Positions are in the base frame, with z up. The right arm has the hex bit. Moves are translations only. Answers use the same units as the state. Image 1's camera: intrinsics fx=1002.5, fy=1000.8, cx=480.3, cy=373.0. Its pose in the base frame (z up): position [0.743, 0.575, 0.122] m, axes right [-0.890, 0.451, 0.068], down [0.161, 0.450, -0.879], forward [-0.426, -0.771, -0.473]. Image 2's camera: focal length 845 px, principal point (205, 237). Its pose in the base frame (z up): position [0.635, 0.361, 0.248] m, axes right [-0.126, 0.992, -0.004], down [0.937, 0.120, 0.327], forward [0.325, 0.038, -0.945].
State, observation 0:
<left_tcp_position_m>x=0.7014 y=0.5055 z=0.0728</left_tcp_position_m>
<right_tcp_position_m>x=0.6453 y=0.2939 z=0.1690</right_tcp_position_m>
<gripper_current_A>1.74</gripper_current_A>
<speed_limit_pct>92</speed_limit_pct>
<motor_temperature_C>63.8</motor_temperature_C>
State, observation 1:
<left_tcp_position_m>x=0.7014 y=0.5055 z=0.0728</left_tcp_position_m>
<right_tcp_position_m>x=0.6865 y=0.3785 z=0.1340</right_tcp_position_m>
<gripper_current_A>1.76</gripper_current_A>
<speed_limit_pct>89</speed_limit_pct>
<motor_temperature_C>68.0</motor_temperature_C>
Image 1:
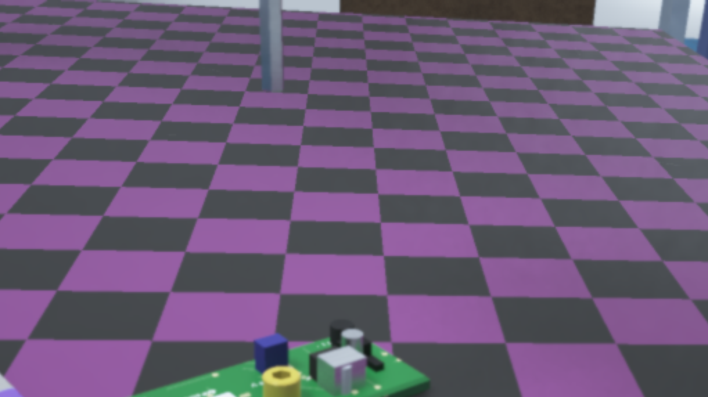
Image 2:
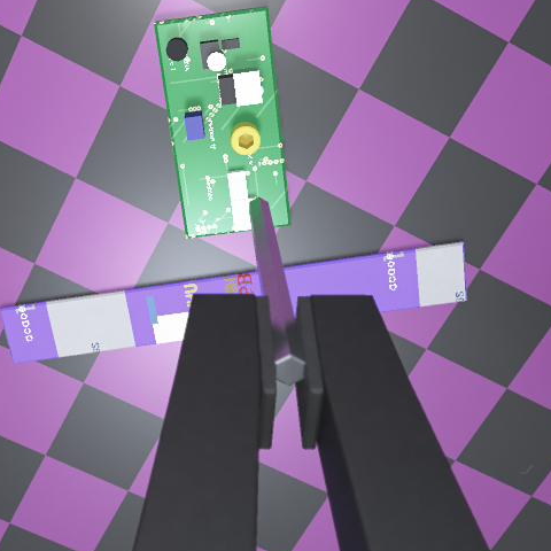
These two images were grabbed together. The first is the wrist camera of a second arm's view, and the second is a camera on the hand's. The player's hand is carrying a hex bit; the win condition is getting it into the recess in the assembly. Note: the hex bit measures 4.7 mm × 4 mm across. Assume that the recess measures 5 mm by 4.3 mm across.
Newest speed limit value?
89%
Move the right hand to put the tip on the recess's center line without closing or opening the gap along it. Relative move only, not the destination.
x=0.0000 y=0.0000 z=0.0000
